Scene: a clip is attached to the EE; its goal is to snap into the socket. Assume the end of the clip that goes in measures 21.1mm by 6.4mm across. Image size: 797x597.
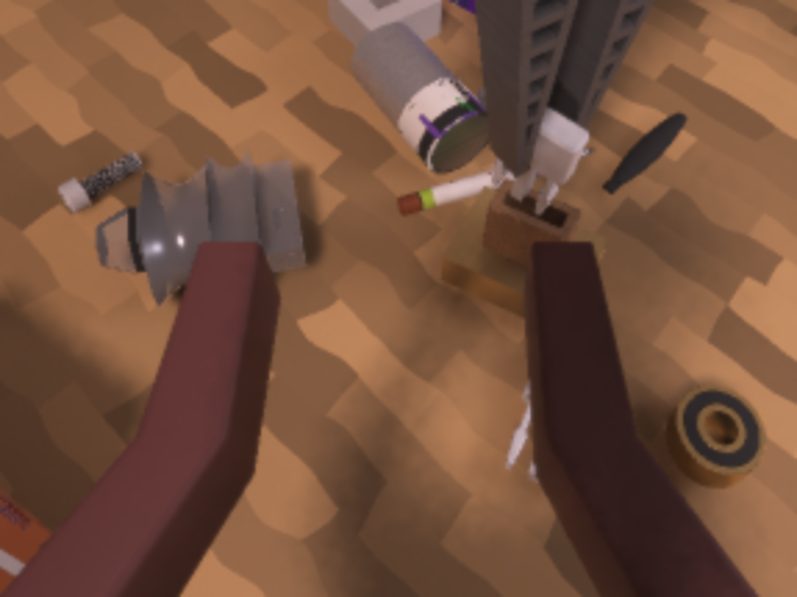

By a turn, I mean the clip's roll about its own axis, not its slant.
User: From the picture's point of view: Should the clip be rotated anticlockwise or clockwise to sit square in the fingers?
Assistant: clockwise

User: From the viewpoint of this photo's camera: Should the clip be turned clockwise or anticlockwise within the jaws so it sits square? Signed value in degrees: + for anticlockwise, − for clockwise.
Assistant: -20

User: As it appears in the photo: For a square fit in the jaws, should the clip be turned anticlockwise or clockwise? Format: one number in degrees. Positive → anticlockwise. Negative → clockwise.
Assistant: -20
